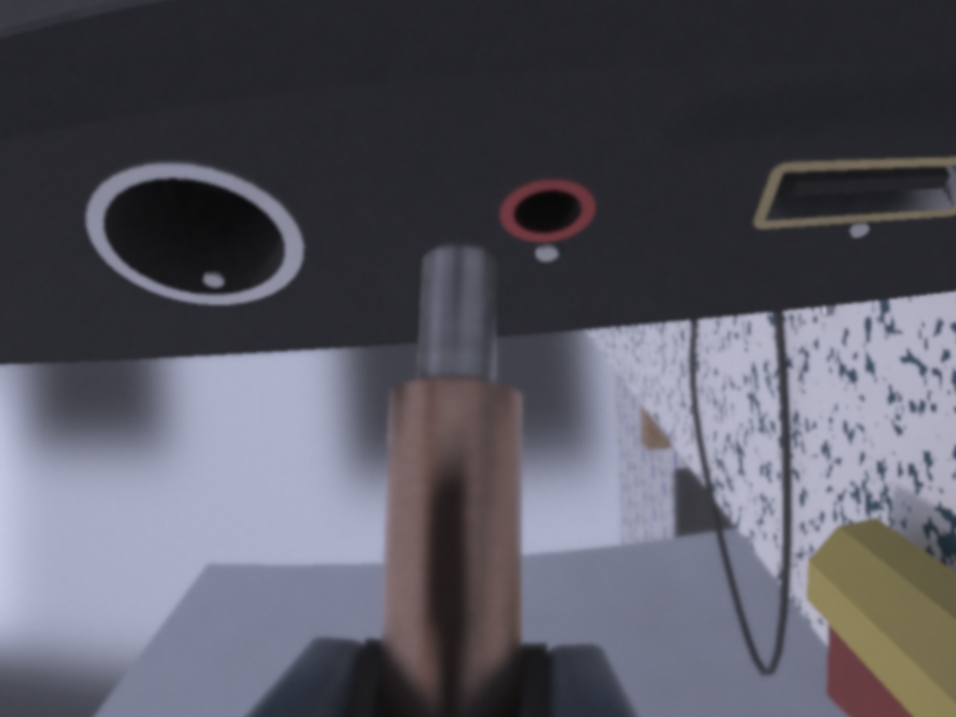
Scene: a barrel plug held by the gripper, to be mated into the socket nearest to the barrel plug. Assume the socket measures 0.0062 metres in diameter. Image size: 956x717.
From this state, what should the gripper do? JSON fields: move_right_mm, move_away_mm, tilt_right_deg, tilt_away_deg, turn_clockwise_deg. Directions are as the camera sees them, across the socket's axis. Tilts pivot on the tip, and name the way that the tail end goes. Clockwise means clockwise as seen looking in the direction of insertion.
{"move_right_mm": 7.4, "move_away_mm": 6.5, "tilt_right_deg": 5, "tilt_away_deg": -11, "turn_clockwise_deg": 0}
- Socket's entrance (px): (547,211)
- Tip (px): (460,252)
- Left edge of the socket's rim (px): (513,215)
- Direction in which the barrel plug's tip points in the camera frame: [0.00, -0.91, 0.41]
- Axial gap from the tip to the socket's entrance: 8.4 mm
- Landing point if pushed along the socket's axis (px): (456,170)
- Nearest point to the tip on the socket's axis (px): (558,290)
